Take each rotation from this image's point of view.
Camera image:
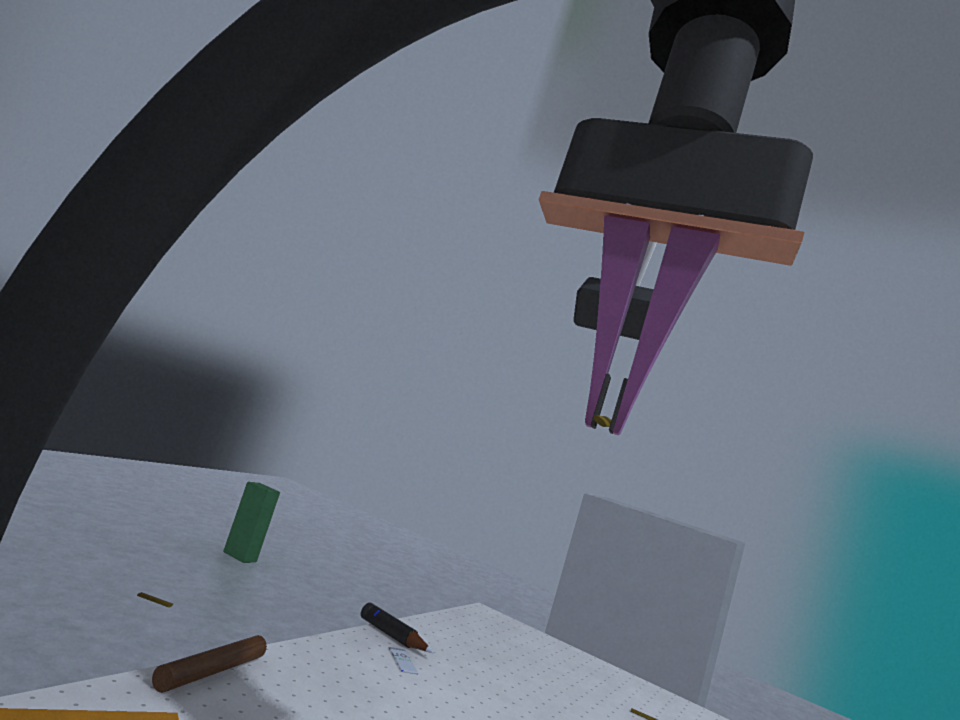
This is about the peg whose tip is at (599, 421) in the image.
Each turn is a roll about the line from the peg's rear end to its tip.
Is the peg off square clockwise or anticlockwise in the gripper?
Clockwise
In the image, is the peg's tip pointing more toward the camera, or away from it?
Toward
